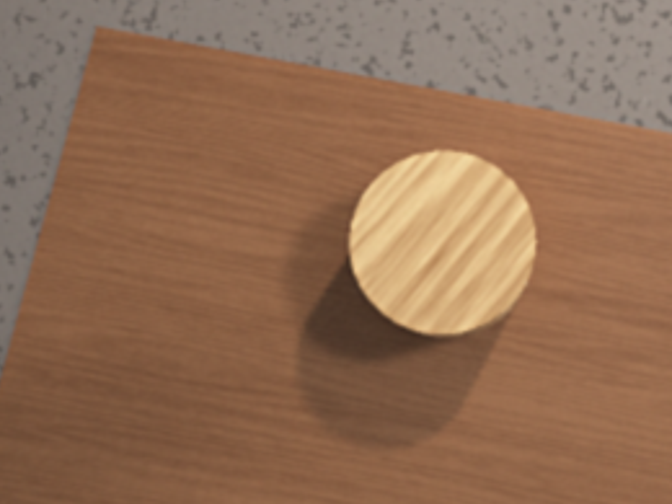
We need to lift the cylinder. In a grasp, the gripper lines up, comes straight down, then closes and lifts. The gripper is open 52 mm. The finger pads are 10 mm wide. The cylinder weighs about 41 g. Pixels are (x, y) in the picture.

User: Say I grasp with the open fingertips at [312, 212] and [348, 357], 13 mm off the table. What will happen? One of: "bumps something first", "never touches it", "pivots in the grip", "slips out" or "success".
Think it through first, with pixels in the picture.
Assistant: Way in: clear.
Between the pads: nothing. They close 6 mm to the side of it.
Answer: never touches it
